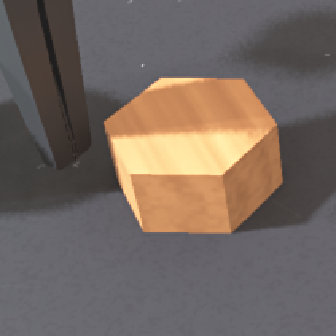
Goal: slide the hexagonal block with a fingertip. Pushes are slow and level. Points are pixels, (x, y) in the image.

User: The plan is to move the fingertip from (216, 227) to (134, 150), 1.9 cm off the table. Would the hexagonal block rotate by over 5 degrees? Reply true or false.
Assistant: true
